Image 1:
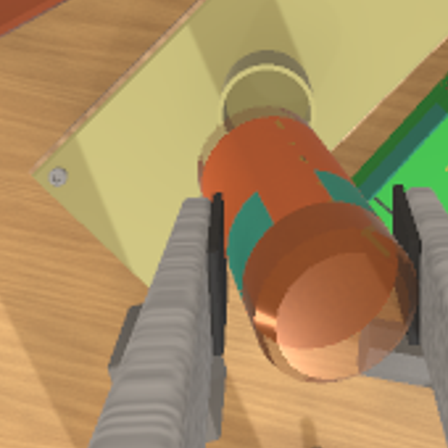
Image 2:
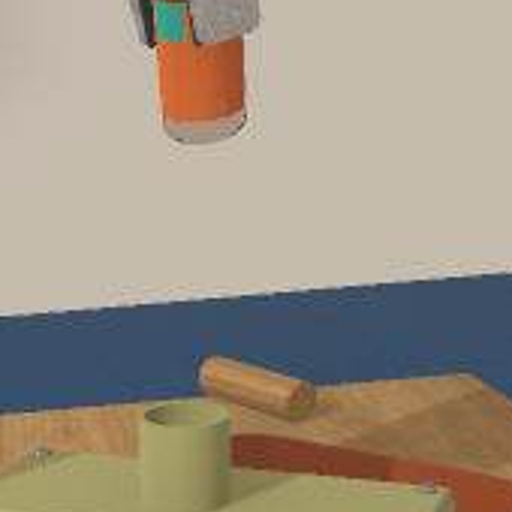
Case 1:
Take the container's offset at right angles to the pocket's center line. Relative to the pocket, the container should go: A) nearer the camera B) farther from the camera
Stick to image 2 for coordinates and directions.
A

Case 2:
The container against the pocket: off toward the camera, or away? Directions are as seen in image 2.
away

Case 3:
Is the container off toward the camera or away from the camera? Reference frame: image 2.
away from the camera

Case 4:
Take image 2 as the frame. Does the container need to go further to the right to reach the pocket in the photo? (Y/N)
N

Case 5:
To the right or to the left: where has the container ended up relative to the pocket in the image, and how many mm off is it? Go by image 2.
To the right, 6.8 mm

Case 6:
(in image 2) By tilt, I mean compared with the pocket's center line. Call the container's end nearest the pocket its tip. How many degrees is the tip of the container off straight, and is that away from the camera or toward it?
17°, away from the camera
